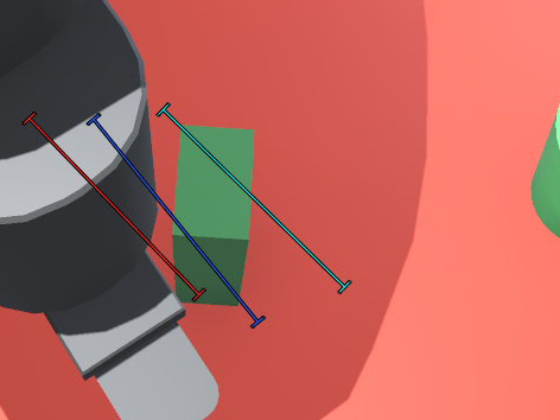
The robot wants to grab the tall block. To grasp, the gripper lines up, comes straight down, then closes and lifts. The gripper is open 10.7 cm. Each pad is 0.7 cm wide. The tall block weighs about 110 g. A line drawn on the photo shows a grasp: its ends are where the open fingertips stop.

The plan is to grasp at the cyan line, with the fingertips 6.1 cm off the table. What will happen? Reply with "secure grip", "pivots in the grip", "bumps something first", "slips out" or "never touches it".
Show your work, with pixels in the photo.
Open fingertips: (163, 109) and (344, 287)
Way in: clear.
The fingers overlap it by 3.7 cm from their tips.
They meet a corner or a slope.
That's too steep for friction to hold.
Answer: slips out
